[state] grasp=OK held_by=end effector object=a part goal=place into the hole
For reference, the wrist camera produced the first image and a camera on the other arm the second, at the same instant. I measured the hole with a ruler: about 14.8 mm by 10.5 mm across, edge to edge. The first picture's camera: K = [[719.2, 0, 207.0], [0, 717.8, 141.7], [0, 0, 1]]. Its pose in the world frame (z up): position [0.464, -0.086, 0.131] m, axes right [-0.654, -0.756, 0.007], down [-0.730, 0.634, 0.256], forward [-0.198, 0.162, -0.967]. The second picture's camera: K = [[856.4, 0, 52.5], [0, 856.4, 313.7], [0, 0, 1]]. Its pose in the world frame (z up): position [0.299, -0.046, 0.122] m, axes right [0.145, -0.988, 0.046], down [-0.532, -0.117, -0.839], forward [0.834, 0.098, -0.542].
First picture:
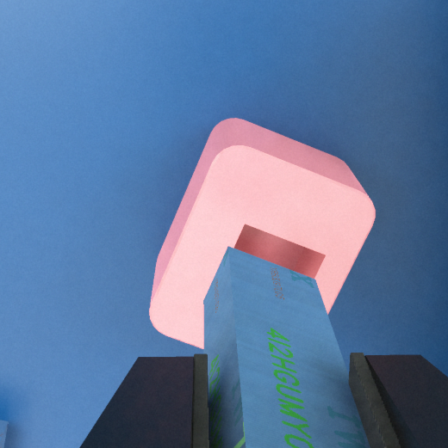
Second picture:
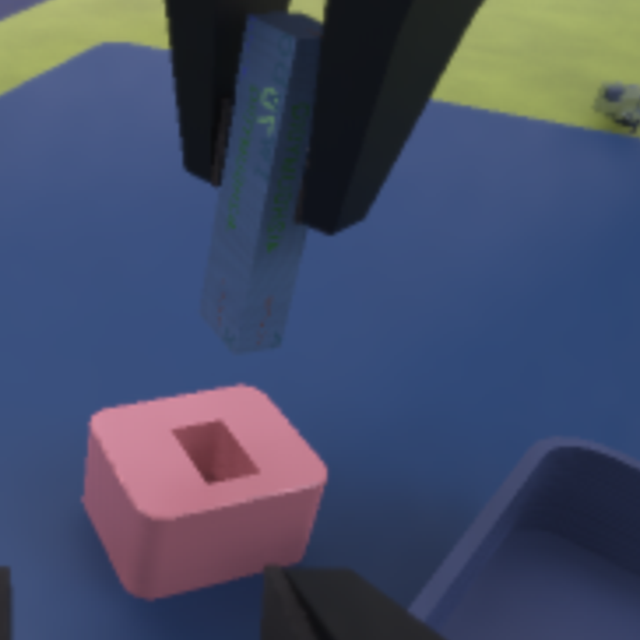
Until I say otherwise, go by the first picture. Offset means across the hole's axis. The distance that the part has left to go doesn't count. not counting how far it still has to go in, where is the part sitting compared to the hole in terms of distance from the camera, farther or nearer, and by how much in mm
nearer, 6.9 mm

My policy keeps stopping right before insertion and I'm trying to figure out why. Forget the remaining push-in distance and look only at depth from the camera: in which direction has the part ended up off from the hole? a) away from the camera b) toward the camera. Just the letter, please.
b

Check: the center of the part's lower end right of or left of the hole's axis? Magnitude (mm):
Left, 2.7 mm

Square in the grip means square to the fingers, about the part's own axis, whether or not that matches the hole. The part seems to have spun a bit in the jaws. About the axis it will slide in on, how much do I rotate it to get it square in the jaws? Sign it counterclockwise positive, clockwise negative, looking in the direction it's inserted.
23°

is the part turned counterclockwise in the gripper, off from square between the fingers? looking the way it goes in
no
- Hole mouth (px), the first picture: (272, 266)
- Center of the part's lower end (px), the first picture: (259, 289)
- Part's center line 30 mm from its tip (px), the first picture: (283, 430)
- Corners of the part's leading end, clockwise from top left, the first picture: (228, 245), (315, 279), (289, 332), (203, 300)
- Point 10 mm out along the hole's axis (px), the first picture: (278, 294)
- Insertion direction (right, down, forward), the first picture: [-0.01, -0.26, 0.97]
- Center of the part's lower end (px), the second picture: (238, 330)
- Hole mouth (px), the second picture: (214, 450)
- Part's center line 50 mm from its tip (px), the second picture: (296, 34)
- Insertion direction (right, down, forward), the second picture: [-0.05, 0.84, 0.54]
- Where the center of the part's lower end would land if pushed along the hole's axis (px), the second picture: (219, 425)
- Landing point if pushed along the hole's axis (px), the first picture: (249, 231)
